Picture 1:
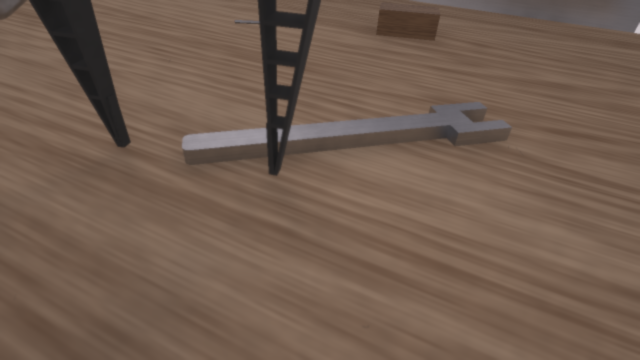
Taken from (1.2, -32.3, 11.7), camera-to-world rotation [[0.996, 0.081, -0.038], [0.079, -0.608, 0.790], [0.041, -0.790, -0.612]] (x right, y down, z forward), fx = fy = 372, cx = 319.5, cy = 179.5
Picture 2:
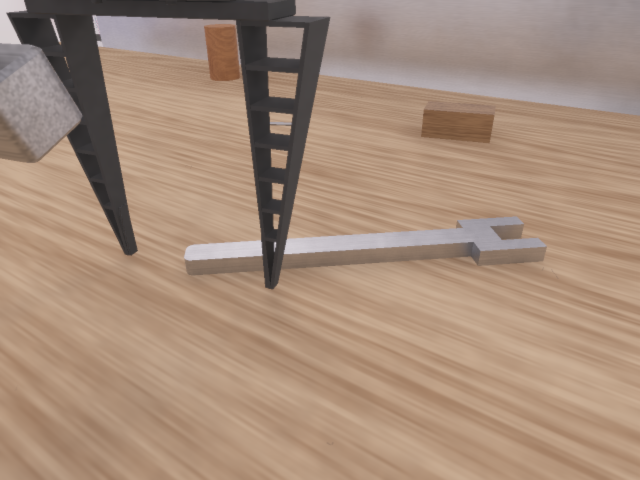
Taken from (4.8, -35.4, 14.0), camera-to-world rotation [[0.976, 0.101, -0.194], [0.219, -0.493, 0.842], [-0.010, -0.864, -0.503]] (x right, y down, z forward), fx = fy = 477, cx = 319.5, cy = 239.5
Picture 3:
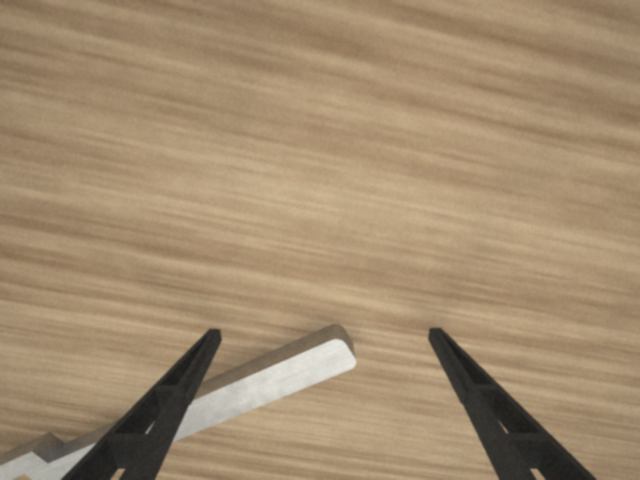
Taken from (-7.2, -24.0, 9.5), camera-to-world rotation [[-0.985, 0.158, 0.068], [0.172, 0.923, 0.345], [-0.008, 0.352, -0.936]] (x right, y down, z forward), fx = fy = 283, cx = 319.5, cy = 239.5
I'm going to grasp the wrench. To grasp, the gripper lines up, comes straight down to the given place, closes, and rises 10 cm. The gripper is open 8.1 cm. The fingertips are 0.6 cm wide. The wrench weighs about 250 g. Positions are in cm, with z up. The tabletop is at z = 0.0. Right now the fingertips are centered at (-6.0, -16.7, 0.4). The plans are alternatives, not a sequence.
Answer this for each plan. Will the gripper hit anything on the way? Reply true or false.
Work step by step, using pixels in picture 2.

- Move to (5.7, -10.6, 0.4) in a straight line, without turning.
Path of the gripper's tip: (197, 268) to (431, 233)
Height above the table: 0.4 cm to 0.4 cm
After 10.7 cm, a finger hits the wrench at (475, 244).
Answer: true

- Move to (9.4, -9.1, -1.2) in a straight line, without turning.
Path of the gripper's tip: (197, 268) to (491, 251)
Height above the table: 0.4 cm to -1.2 cm
After 4.8 cm, a finger hits the table at (358, 281).
Answer: true

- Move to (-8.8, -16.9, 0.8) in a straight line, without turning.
Path of the gripper's tip: (197, 268) to (147, 259)
Height above the table: 0.4 cm to 0.8 cm
Nothing is in the way.
Answer: false

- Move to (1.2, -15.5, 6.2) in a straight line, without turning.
Path of the gripper's tip: (197, 268) to (340, 165)
Height above the table: 0.4 cm to 6.2 cm
Nothing is in the way.
Answer: false

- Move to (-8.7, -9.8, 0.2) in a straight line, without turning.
Path of the gripper's tip: (197, 268) to (207, 209)
Height above the table: 0.4 cm to 0.2 cm
After 1.8 cm, a finger hits the wrench at (268, 254).
Answer: true
